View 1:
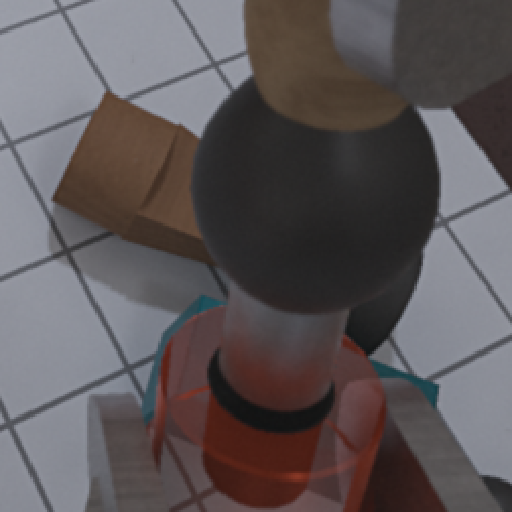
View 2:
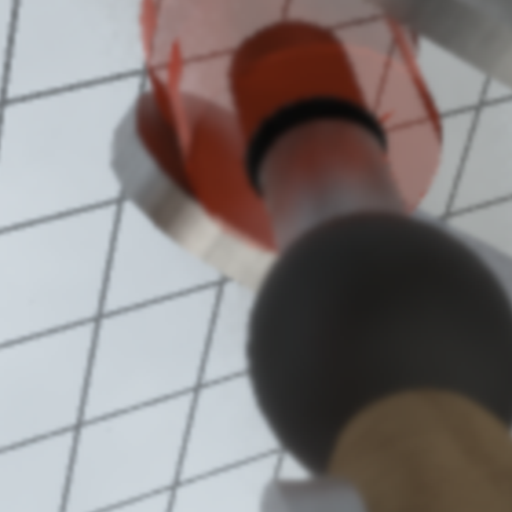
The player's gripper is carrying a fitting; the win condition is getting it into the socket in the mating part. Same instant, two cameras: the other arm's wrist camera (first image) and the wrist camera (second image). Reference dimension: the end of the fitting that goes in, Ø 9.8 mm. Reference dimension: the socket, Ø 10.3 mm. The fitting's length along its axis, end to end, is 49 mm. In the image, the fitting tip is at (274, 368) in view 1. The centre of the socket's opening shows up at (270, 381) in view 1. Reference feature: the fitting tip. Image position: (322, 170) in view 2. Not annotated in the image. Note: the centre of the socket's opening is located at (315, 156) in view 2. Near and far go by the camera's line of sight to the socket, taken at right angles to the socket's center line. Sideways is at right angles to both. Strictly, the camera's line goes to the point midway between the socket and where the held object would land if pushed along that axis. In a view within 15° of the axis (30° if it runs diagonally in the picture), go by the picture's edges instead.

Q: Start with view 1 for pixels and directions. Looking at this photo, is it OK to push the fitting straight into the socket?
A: Yes. It's lined up and straight, so guide it straight in.
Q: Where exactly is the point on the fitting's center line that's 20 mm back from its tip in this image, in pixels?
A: (307, 205)
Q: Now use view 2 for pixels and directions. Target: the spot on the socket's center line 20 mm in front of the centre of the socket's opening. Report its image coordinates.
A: (369, 317)
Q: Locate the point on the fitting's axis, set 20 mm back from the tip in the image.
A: (377, 335)
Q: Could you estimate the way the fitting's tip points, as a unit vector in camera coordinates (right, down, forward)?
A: [-0.01, -0.48, 0.87]
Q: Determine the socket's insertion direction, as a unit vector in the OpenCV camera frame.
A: [-0.01, -0.49, 0.87]
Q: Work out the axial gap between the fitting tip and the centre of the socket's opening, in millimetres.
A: 2.0
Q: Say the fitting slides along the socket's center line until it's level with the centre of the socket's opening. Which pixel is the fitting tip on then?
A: (317, 156)
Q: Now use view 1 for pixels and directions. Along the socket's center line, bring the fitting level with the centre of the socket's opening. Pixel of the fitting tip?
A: (271, 382)
